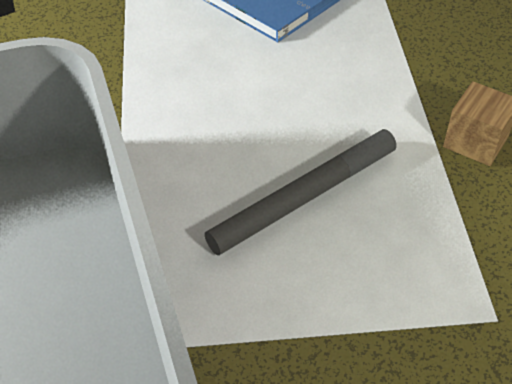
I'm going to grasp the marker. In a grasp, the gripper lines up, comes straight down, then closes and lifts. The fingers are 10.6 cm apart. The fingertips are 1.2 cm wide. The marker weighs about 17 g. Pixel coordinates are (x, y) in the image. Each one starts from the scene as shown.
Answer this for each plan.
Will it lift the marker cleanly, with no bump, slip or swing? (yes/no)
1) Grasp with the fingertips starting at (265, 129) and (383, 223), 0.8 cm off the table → yes
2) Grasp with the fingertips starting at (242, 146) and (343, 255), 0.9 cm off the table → yes
